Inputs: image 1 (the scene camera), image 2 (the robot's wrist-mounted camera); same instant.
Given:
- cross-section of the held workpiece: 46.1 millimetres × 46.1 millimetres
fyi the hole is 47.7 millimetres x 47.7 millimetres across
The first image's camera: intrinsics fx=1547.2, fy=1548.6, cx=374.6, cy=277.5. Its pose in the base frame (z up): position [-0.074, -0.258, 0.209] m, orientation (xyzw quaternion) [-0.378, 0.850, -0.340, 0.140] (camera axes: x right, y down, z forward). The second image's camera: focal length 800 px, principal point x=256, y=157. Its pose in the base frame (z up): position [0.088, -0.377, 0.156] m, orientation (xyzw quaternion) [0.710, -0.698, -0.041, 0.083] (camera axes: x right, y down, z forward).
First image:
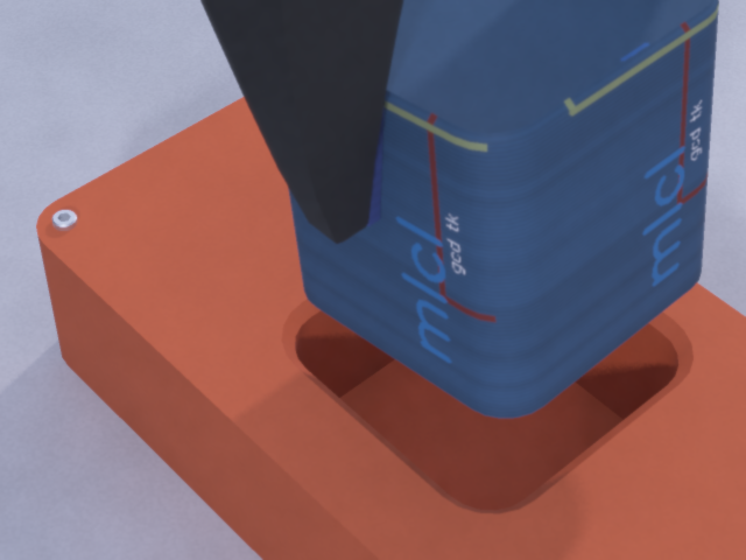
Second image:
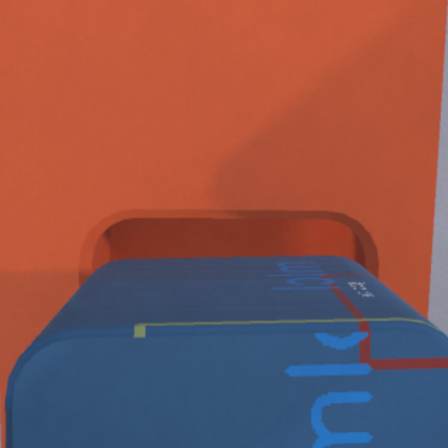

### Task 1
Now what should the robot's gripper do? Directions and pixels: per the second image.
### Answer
Swing the held workpiece's tail end 9 degrees away from the viewer, pivoting on its leading end. Move the held workpiece 1.4 mm toward the viewer. Then push it straight in.
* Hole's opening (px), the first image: x=487, y=342
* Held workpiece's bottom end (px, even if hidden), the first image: x=500, y=280
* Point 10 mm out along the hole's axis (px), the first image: x=491, y=299
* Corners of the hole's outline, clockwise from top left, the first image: x=274, y=332, x=485, y=194, x=700, y=351, x=488, y=520
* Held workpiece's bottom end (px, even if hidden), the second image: x=230, y=402
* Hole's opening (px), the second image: x=228, y=353
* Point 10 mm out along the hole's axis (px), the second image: x=230, y=378
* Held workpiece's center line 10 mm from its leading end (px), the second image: x=232, y=425
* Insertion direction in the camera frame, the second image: [-0.06, -0.18, 0.98]
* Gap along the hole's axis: 15.5 mm
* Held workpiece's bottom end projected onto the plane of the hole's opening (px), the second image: x=228, y=360
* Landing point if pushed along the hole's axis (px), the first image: x=493, y=347
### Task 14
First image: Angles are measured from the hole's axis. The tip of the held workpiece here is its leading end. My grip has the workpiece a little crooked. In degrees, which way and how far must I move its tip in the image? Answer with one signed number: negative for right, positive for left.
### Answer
7°
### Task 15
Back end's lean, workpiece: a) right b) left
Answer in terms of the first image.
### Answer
b
